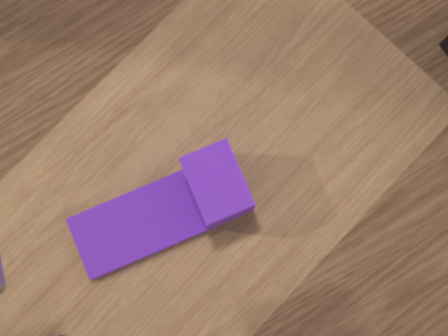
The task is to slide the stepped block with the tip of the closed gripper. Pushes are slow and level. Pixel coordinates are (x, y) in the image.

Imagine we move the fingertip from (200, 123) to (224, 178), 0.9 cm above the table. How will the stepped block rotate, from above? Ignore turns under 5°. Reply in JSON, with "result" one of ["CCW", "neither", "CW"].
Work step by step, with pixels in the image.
In the image, it goes mostly down.
The center of mass is at (192, 198).
The push's line passes right of the center of mass.
Pushing down, right of the center of mass, turns it clockwise.
Answer: {"result": "CW"}
